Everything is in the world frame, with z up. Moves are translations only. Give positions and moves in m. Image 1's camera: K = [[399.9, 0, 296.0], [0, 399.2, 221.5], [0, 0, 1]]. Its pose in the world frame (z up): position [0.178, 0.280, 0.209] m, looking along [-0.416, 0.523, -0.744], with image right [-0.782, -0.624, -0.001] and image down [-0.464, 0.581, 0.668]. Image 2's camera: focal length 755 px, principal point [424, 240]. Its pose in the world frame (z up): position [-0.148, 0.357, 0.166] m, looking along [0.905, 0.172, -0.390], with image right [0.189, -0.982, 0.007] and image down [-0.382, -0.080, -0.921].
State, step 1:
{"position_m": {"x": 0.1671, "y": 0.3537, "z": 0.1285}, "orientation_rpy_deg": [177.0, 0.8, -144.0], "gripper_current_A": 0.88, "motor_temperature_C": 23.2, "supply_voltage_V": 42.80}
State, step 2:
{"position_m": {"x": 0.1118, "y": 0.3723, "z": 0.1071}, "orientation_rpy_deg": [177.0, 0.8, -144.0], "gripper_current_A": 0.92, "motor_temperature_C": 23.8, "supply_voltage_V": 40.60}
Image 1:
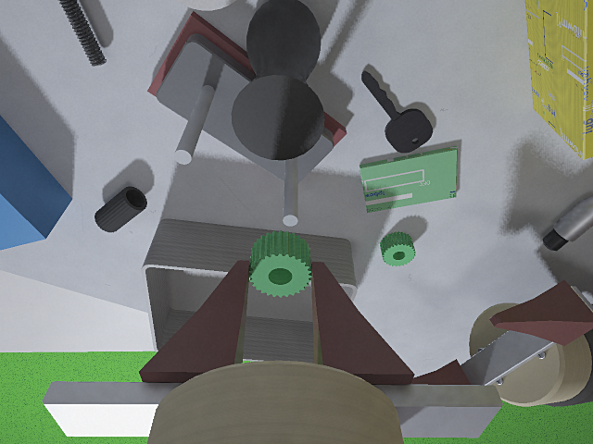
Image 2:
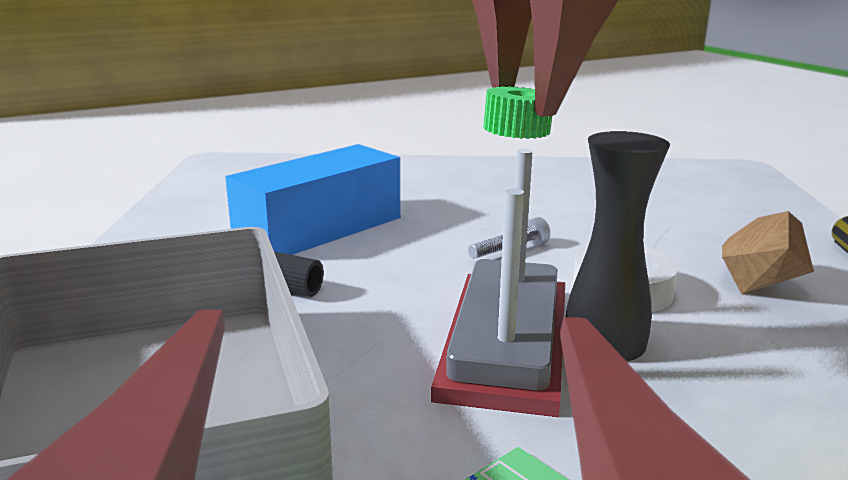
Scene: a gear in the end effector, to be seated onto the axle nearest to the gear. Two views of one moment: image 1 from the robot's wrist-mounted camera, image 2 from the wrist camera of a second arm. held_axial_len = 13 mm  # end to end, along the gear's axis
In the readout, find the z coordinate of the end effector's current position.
0.1071 m

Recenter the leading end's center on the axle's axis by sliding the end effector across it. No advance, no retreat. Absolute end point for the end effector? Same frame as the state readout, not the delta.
{"x": 0.1079, "y": 0.3715, "z": 0.1071}

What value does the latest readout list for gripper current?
0.92 A
